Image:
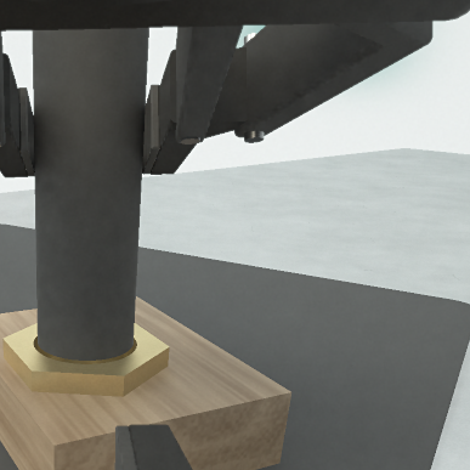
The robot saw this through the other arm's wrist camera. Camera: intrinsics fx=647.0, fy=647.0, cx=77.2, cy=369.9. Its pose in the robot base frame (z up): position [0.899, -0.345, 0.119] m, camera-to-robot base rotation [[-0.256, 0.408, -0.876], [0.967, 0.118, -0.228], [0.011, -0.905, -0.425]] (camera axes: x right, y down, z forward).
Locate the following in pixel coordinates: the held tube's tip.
(85, 341)
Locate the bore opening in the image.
(85, 342)
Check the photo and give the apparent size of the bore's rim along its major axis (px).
103 px
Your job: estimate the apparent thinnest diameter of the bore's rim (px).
40 px
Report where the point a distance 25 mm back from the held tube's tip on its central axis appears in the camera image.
(86, 269)
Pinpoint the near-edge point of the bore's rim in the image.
(84, 364)
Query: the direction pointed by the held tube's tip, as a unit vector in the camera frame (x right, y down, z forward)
[-0.01, 0.91, 0.43]
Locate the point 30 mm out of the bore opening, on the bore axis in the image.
(86, 256)
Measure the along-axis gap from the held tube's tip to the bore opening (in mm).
1.1 mm
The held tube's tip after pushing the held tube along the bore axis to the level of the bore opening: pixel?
(85, 344)
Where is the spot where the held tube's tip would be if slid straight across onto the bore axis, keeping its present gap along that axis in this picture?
(85, 339)
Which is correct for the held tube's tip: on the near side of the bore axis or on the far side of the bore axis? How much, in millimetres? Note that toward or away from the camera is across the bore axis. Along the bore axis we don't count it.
Near side, 1.3 mm
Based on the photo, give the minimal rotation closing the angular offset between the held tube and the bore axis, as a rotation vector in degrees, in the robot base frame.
[0, 0, 0]
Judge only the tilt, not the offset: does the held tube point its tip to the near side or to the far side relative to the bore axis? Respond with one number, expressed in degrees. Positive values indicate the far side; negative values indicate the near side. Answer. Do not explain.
0
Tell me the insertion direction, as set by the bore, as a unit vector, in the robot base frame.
[0.00, 0.00, -1.00]
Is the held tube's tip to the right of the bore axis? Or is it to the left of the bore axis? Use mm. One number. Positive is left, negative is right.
-0.1
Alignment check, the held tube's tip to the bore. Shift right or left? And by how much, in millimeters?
Left, 0.1 mm
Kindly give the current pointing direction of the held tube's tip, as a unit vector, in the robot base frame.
[0.00, 0.00, -1.00]
